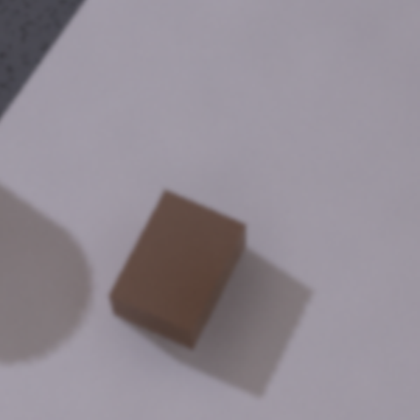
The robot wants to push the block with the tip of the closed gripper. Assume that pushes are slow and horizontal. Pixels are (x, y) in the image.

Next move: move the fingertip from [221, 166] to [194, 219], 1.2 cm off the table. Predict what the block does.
It slides along with almost no turn.
